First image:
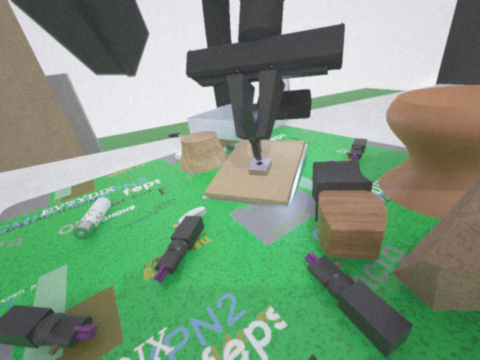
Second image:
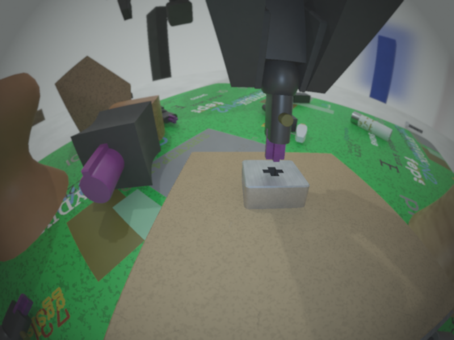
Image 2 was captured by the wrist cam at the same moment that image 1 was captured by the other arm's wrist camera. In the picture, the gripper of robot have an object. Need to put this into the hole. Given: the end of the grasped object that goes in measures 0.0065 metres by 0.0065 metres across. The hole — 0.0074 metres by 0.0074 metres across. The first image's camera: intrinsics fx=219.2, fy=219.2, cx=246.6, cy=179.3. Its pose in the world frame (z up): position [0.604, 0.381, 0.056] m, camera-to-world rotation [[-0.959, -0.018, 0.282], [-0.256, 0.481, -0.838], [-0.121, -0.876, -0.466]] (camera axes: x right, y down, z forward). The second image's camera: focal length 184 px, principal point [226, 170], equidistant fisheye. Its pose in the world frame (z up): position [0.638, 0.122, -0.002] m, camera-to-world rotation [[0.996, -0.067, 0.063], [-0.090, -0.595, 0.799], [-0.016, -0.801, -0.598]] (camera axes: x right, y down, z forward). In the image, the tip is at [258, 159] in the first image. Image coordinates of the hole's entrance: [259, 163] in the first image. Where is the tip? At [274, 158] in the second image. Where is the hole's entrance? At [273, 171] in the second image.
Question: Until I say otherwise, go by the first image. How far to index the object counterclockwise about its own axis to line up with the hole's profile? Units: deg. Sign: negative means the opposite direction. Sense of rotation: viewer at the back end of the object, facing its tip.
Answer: 0

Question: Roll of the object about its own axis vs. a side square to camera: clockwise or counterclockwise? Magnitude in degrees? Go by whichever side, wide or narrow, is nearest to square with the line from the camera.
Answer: Unclear from this view: somewhere between 46 degrees clockwise and 22 degrees counterclockwise. A closer look or another angle would help.

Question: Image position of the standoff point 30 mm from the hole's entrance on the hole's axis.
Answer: [255, 138]

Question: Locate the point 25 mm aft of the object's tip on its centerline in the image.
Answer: [255, 139]

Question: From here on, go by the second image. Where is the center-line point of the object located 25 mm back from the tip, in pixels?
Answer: [278, 83]

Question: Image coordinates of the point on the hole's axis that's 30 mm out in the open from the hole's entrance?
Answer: [279, 83]

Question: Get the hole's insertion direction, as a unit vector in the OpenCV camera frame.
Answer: [0.01, 0.90, 0.43]

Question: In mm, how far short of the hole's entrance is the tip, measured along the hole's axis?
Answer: 4.8 mm

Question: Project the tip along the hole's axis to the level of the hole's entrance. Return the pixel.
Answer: [273, 171]

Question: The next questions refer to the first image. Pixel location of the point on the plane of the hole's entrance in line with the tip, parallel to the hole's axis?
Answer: [259, 163]
